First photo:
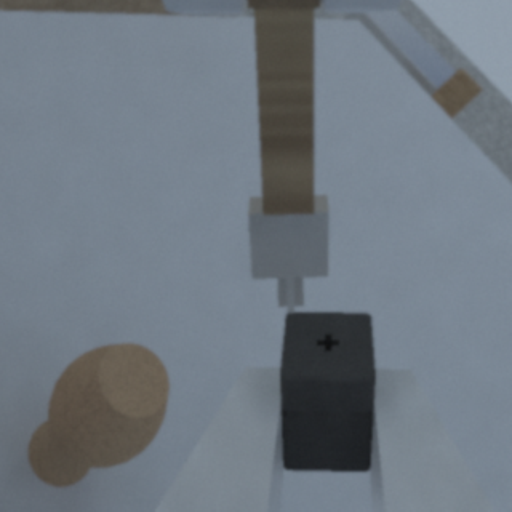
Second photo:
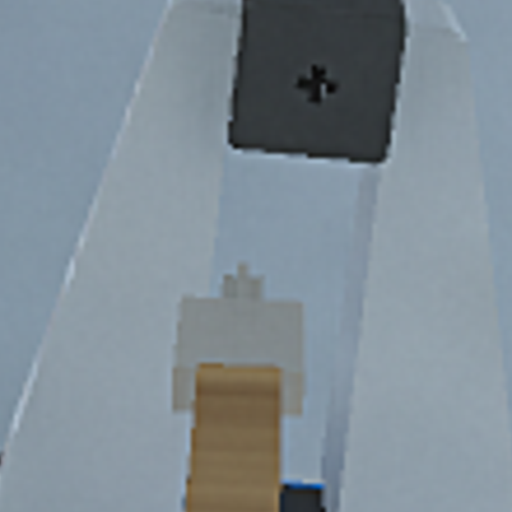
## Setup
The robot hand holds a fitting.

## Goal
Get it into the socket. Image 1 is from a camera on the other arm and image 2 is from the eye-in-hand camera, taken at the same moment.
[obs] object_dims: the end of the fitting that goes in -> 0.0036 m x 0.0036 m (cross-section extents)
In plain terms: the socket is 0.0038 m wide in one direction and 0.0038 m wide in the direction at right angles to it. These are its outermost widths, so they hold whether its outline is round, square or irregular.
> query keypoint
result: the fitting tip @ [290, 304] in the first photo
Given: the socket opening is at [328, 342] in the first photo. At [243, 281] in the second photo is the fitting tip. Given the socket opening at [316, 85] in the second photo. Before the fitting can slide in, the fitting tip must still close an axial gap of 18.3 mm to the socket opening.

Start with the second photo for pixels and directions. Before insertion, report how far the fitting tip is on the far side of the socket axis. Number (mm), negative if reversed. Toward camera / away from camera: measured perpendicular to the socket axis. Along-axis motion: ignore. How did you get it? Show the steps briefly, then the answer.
The second photo: tip at [243, 281], socket at [316, 85]
The first photo: tip at [290, 304], socket at [328, 342]
Let g be the gap along the axis, d the offset away from the second photo's camera, and s the offset to the right in the second photo
s ≈ -6.5 mm
In the second photo it looks 16.6 mm out along the axis: 0.41 g + 0.91 d + 0.04 s = 16.6
In the first photo it looks 5.1 mm out along the axis: 0.7 g - 0.71 d + 0.08 s = 5.1
Solving: g = 18.4 mm, d = 10.2 mm
Answer: 10.2

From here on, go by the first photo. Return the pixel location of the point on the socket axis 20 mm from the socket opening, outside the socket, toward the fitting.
[329, 246]

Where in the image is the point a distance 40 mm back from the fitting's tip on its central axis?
[284, 30]

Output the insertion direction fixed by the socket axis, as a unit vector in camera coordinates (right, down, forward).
[0.00, 0.90, 0.44]

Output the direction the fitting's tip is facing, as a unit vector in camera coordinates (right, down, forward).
[0.00, 0.90, 0.44]

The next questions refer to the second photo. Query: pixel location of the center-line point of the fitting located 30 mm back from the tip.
[233, 499]

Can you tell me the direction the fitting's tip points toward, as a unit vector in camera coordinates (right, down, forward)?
[0.00, -0.29, 0.96]

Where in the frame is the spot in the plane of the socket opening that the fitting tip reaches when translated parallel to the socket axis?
[247, 183]

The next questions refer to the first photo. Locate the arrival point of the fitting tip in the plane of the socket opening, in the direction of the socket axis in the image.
[293, 395]

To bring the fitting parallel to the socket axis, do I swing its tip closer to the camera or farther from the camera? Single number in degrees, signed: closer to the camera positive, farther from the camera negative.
0

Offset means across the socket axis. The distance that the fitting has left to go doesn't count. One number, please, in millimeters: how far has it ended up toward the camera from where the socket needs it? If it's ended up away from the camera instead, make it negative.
+10.8 mm

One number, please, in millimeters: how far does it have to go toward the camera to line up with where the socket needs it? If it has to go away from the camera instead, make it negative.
-10.8 mm
